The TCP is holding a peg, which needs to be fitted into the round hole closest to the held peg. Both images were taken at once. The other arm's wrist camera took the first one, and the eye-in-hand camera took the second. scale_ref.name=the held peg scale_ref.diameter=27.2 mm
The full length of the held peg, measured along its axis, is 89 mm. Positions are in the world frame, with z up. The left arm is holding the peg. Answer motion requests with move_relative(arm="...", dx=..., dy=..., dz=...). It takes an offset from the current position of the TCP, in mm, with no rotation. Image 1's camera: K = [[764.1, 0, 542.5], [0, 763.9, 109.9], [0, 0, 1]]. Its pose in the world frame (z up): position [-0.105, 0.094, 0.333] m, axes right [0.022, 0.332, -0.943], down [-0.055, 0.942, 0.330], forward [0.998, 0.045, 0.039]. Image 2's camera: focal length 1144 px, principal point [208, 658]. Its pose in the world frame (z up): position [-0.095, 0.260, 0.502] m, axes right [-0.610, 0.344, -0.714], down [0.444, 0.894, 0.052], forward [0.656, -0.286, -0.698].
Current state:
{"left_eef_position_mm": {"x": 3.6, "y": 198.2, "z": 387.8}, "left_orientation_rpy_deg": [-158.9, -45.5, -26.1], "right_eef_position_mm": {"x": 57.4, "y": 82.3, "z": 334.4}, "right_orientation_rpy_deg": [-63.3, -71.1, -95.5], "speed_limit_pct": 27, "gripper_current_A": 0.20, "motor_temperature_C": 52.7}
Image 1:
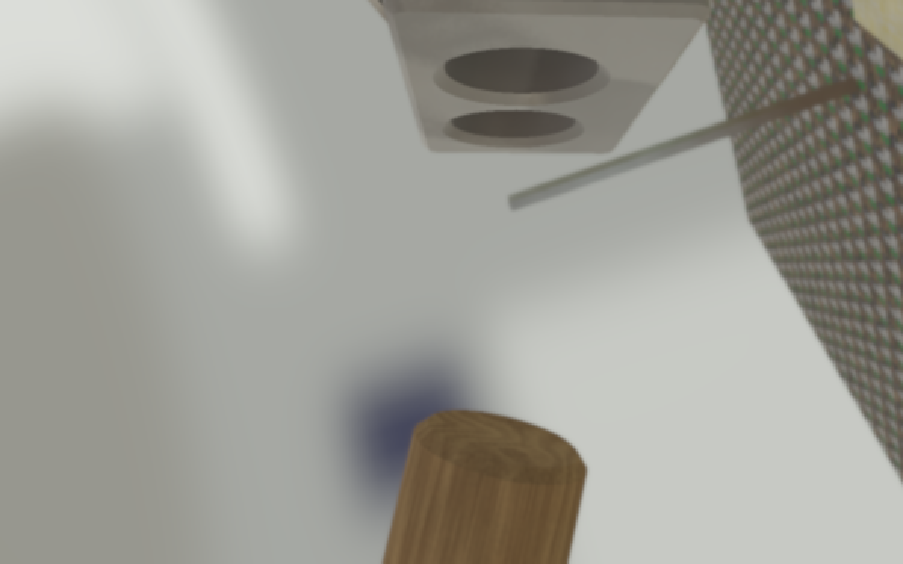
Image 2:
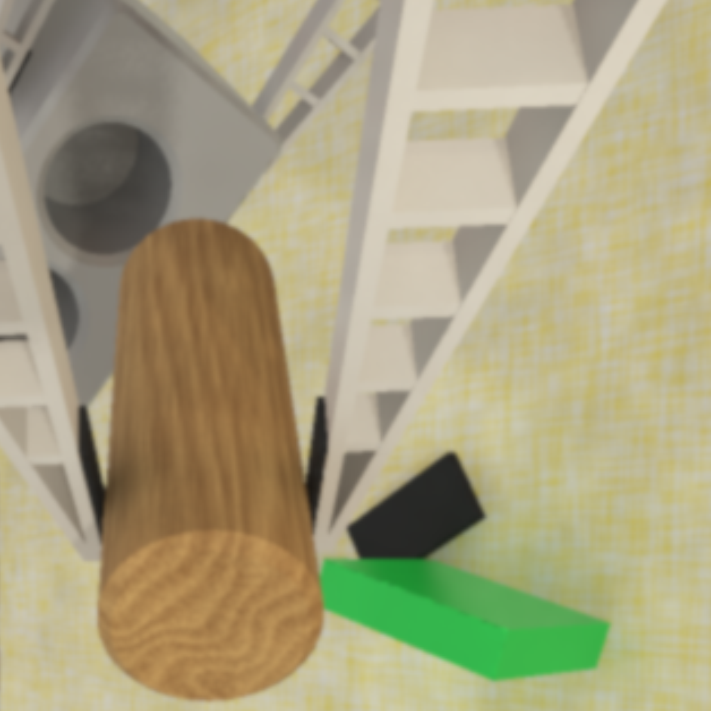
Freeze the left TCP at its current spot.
move_relative(arm="left", dx=0.0, dy=0.0, dz=0.0)

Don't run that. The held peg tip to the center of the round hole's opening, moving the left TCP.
move_relative(arm="left", dx=25.2, dy=-50.7, dz=-19.5)
